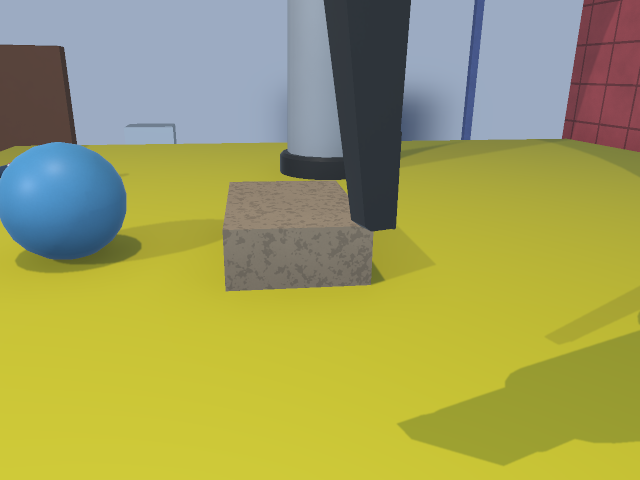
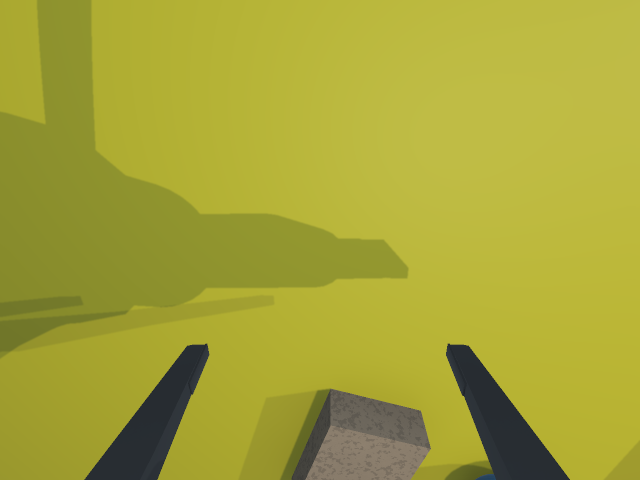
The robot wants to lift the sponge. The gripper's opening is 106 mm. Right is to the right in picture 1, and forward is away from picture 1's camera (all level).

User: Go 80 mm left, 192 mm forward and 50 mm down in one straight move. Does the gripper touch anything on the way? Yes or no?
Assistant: Yes
